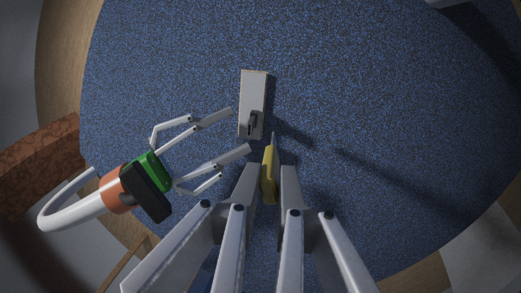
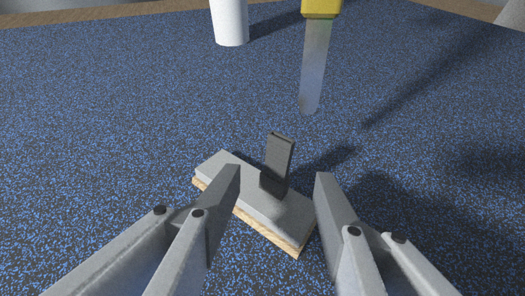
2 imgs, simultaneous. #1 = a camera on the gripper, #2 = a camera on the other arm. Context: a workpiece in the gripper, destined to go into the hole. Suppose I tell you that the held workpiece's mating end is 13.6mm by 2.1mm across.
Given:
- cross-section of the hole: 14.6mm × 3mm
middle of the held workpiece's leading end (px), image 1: (274,135)
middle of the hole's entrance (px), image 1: (249,130)
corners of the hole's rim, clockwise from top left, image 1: (248,124), (250,124), (250,135), (247,135)
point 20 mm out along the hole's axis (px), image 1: (246,136)
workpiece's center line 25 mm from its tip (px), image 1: (273,142)
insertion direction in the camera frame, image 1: [0.11, -0.44, 0.89]
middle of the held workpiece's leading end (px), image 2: (306,113)
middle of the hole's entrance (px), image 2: (281,137)
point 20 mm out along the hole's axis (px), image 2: (286,108)
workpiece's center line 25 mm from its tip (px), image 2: (311,78)
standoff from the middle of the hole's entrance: 3.3 mm
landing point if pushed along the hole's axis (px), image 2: (305,117)
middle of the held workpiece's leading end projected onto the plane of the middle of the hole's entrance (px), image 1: (274,134)

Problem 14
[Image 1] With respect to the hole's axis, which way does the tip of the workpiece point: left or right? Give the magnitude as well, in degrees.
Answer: 1° right

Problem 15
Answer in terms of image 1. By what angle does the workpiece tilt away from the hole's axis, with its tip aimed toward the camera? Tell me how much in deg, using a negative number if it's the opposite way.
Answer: -5

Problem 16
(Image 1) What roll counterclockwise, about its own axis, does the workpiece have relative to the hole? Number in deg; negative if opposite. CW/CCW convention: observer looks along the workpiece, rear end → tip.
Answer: 20

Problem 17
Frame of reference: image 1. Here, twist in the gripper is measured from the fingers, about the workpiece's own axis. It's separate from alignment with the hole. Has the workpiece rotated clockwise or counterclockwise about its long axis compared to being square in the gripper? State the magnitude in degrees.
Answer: 17° counterclockwise

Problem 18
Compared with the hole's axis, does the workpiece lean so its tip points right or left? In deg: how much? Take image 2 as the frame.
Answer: 5° right

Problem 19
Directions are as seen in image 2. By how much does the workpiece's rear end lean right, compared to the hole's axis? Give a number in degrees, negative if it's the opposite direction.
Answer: -5

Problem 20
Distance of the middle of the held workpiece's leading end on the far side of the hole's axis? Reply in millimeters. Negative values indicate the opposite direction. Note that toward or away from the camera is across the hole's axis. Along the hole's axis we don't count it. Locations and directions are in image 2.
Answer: 28.3

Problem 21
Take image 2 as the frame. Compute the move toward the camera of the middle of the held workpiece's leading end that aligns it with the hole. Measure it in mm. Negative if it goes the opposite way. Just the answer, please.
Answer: 28.3
